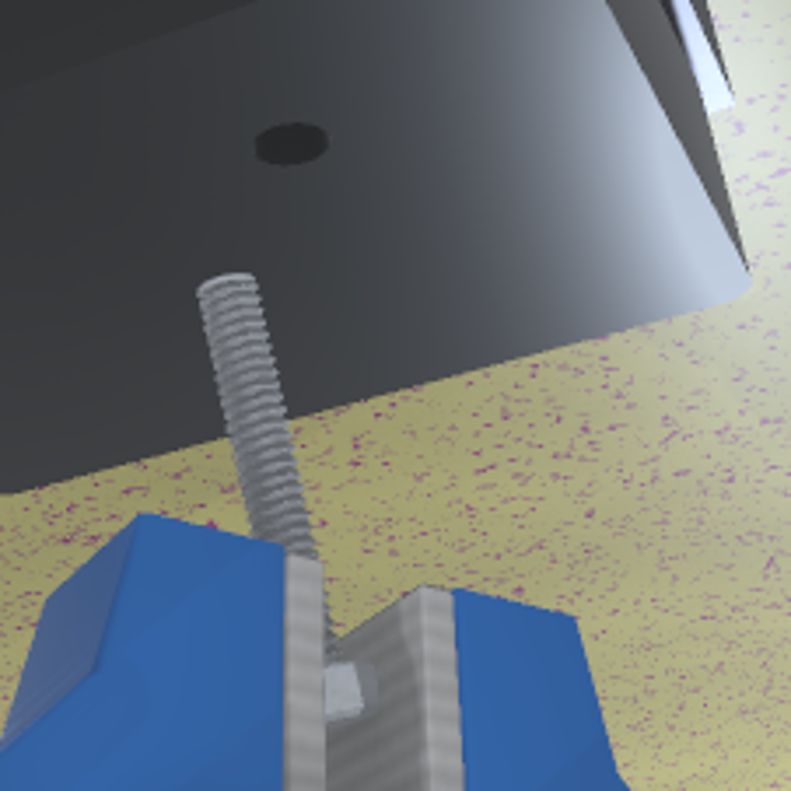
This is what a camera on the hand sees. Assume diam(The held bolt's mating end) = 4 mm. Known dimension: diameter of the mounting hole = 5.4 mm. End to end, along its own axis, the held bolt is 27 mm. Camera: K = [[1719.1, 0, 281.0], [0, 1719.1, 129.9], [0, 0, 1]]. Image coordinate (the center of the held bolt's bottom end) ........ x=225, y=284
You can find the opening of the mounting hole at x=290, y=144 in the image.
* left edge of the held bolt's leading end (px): x=196, y=290

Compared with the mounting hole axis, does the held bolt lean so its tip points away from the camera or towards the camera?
towards

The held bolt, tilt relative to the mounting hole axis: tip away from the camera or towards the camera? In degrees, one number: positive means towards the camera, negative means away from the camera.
9

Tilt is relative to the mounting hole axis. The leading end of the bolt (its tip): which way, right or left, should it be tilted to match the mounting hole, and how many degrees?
Right, 7°
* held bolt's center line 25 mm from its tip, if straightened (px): x=261, y=681
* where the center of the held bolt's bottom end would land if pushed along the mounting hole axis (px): x=213, y=147

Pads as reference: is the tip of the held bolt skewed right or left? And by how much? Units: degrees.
left, 18 degrees
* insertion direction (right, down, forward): [-0.10, -0.84, 0.53]
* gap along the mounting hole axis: 10.3 mm
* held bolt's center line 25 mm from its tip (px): x=315, y=683
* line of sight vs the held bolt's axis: 72 degrees
